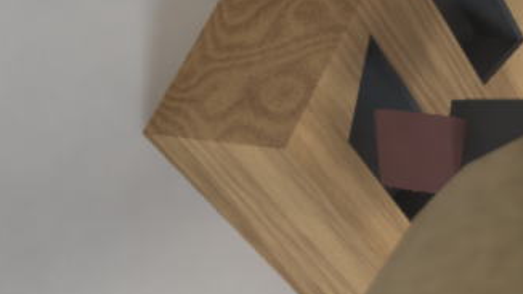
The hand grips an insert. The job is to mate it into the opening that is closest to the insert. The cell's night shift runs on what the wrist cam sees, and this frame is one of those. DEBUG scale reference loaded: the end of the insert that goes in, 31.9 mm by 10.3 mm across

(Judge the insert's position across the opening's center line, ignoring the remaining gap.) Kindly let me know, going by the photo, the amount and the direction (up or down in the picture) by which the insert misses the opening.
Down, 1 mm

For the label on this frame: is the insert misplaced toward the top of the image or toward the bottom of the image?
Bottom

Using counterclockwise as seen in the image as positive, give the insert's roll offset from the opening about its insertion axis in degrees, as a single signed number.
28

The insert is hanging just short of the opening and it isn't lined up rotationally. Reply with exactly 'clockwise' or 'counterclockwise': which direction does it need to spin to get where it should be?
clockwise

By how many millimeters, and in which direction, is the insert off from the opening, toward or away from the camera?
10 mm toward the camera

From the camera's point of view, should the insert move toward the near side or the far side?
Toward the far side.
